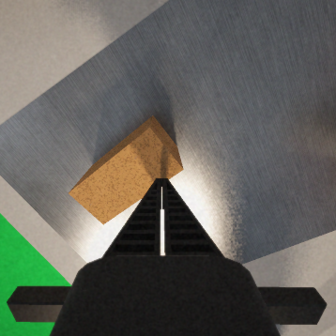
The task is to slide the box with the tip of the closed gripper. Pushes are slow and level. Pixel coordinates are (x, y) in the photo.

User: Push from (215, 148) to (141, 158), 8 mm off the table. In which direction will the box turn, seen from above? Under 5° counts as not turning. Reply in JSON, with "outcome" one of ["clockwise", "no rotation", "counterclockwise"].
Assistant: {"outcome": "counterclockwise"}
